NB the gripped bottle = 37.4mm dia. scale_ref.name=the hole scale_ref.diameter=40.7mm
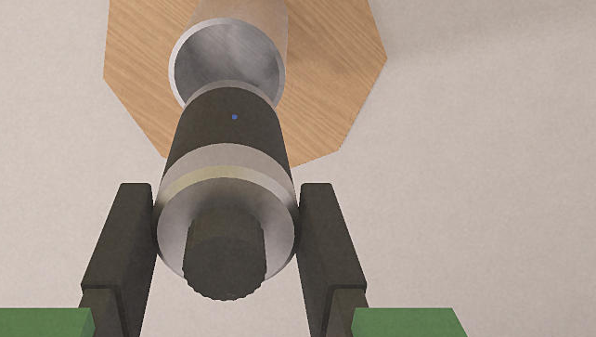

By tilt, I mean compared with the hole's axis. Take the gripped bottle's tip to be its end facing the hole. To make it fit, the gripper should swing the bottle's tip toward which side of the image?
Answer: Right

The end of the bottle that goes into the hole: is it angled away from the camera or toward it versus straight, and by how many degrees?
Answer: Away from the camera, 9°

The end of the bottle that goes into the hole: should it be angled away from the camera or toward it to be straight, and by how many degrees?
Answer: Toward the camera, 9°

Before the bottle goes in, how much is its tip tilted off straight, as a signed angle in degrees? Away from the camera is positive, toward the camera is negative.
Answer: +9°

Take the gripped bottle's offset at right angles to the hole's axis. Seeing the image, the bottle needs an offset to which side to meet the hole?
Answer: The left

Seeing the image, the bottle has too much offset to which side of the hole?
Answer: The right

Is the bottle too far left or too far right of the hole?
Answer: right

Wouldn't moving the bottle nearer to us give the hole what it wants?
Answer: Yes
